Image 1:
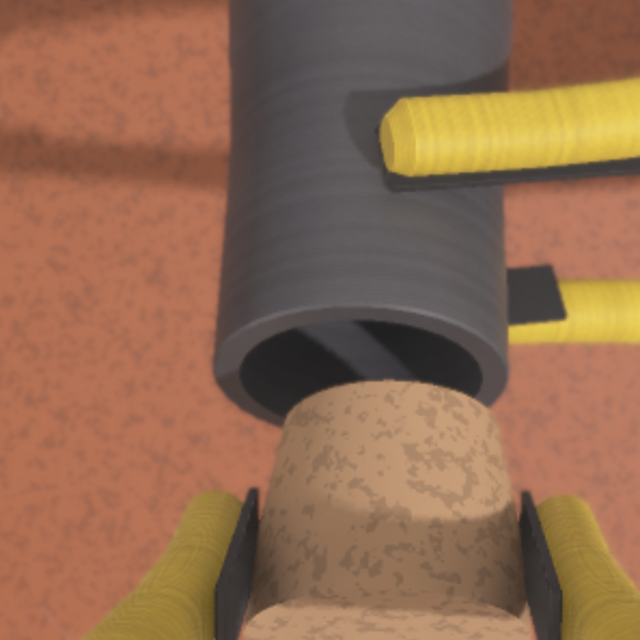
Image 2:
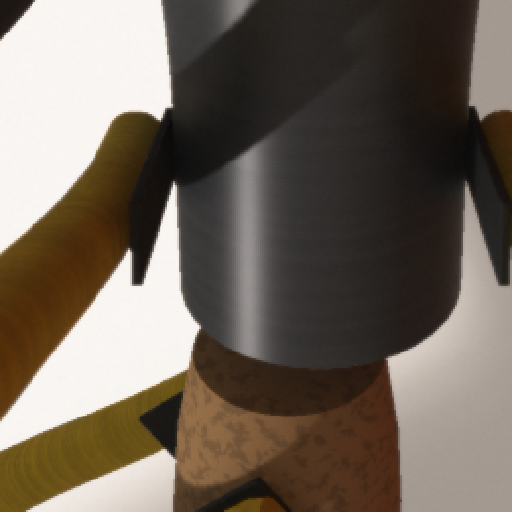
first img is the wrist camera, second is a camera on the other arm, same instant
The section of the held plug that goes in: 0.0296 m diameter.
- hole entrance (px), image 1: (361, 379)
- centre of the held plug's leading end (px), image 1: (391, 431)
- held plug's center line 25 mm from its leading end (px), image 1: (387, 638)
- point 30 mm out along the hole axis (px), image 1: (354, 616)
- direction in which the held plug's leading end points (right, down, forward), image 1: [0.01, -0.85, 0.53]
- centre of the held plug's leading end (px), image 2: (289, 348)
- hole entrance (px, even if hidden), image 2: (320, 278)
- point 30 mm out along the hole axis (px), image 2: (320, 459)
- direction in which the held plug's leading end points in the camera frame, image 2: [0.02, -0.93, -0.37]
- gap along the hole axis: 9 mm
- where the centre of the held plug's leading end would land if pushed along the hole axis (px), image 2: (288, 293)
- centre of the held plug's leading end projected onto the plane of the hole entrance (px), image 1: (392, 366)

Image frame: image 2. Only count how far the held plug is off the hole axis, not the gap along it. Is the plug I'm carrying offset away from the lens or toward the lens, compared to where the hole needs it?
It's offset toward the lens.

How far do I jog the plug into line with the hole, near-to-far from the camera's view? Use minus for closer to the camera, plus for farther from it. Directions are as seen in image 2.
+3 mm

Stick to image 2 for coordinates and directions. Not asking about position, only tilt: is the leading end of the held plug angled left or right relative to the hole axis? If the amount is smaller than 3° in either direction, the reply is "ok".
ok

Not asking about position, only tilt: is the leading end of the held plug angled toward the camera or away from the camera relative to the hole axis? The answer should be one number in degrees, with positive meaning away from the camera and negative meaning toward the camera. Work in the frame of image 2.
-0.4

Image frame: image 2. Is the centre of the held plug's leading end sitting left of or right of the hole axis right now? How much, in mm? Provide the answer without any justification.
left, 4 mm

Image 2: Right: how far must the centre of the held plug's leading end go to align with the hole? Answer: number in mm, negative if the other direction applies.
4
